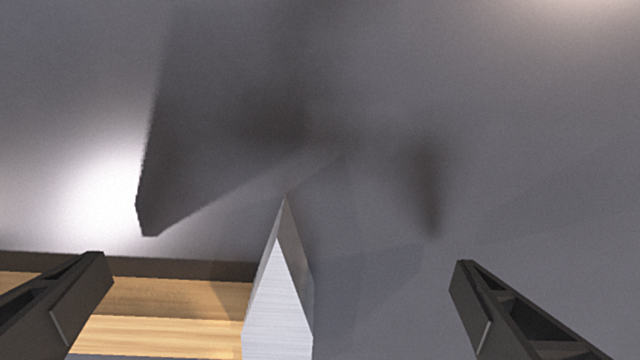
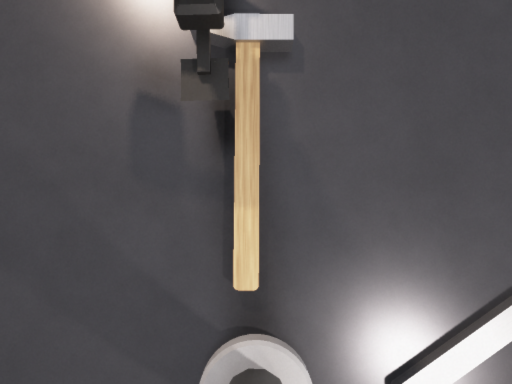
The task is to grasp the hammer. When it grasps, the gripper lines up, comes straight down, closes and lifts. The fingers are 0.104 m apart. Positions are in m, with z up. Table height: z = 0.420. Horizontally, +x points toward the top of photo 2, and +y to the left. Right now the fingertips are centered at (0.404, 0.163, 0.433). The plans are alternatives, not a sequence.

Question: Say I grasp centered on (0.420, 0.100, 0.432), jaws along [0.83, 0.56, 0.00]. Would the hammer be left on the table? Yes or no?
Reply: Yes

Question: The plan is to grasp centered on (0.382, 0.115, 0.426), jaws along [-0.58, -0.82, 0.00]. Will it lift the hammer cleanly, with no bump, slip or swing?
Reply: No

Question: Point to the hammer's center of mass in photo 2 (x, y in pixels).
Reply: (251, 50)
